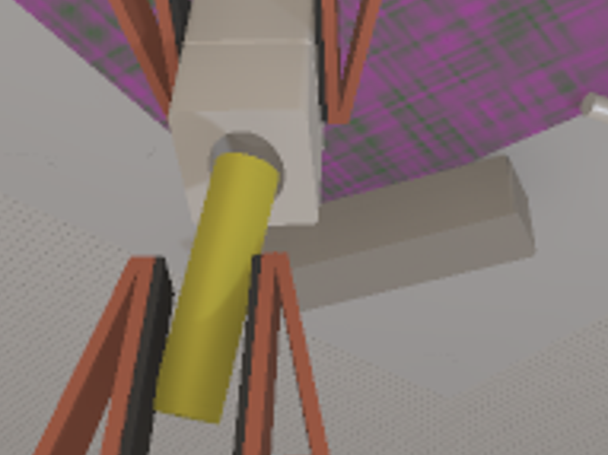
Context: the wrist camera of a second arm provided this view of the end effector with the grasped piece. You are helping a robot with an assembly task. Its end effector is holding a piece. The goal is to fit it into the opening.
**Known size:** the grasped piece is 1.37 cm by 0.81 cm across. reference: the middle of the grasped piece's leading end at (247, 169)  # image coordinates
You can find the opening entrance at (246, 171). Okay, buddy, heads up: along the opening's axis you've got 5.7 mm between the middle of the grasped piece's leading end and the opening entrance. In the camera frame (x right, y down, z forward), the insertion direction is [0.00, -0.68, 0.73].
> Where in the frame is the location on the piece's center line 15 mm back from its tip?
(217, 289)

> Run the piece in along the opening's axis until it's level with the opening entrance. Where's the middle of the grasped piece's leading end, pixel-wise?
(251, 135)

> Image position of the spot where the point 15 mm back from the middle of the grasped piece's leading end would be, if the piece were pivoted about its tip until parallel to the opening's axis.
(234, 269)

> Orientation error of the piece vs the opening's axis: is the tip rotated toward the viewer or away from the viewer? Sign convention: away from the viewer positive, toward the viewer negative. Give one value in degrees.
-26

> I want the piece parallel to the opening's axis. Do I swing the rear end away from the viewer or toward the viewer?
toward

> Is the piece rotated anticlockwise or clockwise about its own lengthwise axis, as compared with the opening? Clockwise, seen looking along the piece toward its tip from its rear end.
clockwise

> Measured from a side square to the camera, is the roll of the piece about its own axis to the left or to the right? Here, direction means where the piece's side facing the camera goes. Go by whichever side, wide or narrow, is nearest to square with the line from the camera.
left

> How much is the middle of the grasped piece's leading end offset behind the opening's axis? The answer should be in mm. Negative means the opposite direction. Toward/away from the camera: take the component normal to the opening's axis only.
-7.1

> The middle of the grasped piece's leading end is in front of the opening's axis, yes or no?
yes
